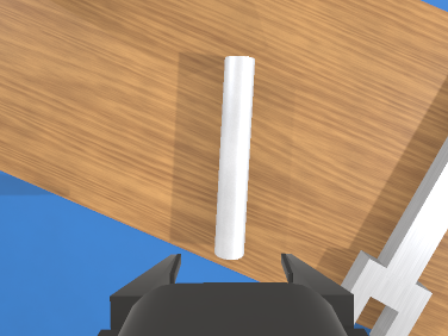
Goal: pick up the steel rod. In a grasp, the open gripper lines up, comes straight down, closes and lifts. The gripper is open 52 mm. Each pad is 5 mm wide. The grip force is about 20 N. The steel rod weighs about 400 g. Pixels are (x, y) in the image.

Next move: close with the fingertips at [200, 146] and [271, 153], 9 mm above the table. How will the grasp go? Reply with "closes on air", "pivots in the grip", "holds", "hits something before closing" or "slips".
holds
